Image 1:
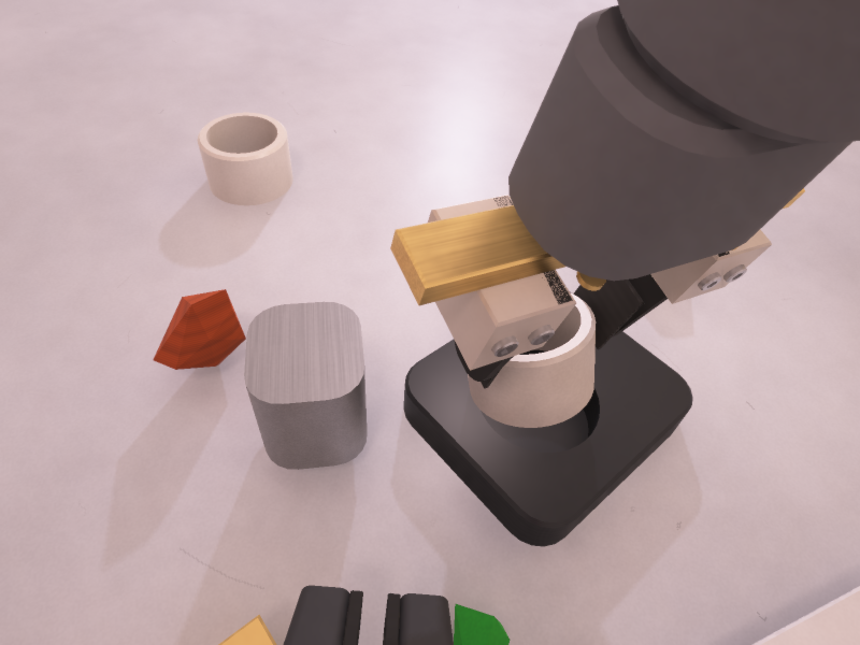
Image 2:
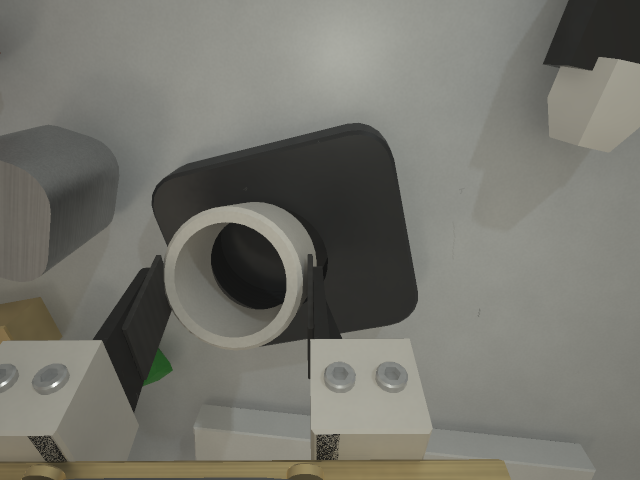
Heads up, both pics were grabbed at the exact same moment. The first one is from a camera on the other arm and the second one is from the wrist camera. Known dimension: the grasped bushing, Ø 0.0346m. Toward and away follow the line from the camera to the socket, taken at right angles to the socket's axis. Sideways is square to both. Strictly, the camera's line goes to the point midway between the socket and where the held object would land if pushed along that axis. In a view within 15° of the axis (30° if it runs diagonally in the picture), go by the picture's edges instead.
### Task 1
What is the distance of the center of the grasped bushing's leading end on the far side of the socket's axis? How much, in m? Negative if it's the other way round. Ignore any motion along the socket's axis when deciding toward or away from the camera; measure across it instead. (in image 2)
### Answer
-0.0015
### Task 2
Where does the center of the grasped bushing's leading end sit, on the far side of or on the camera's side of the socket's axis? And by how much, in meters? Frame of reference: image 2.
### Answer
Camera's side, 0.0015 m
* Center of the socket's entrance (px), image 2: [268, 261]
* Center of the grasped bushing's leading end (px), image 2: [256, 262]
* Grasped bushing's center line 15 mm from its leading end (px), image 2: [239, 274]
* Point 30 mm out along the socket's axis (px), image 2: [248, 319]
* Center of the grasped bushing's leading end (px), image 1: [530, 381]
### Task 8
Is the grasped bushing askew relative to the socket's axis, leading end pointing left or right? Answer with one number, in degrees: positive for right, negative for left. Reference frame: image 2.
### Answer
+11
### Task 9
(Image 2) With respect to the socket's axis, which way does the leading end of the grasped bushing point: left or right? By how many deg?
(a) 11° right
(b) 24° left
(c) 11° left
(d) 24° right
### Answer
a
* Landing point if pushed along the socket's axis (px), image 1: [526, 393]
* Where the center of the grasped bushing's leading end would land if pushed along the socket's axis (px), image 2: [260, 253]
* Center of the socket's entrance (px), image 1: [538, 397]
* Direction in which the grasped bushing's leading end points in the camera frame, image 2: [0.17, -0.13, 0.98]
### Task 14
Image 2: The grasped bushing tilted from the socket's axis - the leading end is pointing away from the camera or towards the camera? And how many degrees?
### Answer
Away, 13°
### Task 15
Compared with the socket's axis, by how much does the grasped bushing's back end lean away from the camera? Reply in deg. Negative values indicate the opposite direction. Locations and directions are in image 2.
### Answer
-13
